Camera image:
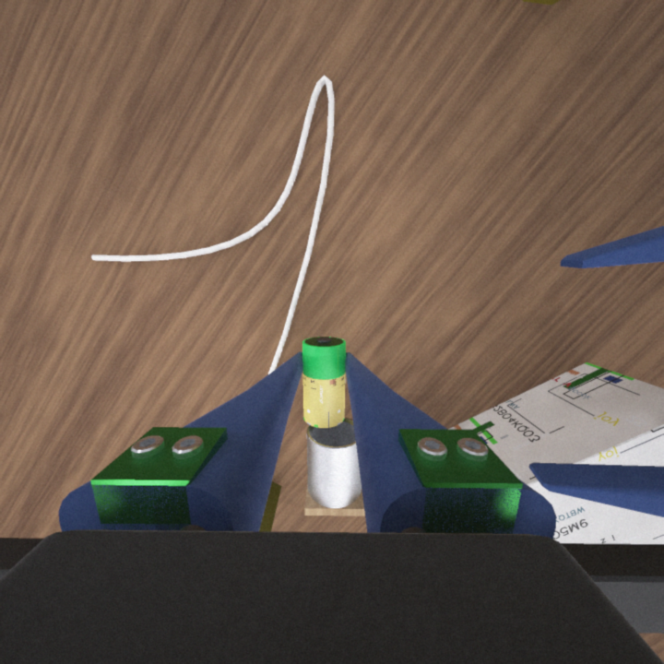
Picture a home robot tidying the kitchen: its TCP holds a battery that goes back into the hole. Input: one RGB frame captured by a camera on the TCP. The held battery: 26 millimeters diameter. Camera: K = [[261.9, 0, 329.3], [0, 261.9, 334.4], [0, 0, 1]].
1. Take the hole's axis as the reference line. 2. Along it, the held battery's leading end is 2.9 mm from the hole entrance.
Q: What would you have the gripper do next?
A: Move the battery 6.8 mm to the right and 10.1 mm nearer to the camera. Then slide it straight in.

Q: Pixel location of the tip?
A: (324, 416)

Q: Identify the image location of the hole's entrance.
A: (335, 430)

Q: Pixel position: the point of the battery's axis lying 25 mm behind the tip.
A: (324, 380)

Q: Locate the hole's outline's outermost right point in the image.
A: (358, 430)

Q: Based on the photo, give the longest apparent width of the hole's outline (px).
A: 46

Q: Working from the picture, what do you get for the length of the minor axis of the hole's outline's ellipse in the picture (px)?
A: 27

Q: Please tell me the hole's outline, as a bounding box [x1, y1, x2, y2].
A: [312, 417, 358, 444]

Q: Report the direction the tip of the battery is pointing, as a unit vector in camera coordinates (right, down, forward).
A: [0.00, 0.97, 0.22]

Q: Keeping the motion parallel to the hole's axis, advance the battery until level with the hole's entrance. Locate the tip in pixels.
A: (324, 420)

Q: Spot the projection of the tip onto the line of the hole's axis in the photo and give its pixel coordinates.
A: (335, 425)

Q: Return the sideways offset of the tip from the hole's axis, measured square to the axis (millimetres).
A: 12.2
